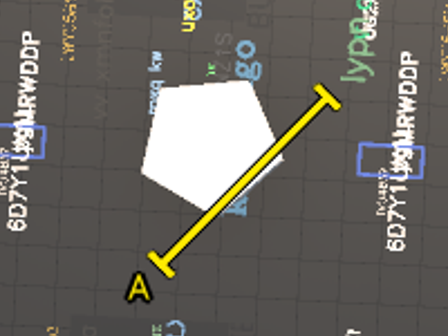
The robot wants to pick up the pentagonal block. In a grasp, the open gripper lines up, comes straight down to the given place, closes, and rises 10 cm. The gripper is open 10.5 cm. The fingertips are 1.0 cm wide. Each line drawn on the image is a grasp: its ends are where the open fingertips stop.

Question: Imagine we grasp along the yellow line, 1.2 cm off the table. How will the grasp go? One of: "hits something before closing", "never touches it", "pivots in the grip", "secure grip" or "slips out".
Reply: secure grip
